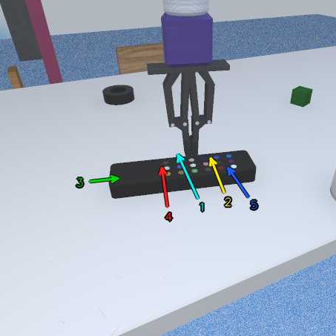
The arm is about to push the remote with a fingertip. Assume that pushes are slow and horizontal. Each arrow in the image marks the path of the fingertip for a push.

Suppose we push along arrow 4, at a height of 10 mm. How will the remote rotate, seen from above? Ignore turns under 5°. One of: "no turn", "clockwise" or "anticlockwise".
clockwise
